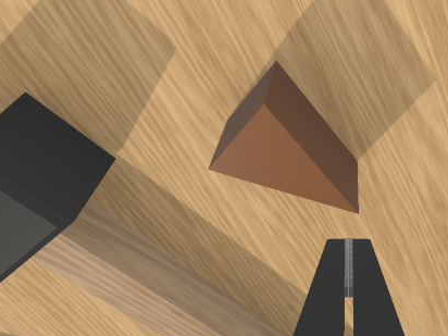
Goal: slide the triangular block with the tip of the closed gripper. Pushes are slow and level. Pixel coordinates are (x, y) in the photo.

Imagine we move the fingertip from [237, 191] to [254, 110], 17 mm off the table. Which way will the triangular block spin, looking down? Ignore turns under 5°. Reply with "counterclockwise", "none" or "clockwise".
clockwise
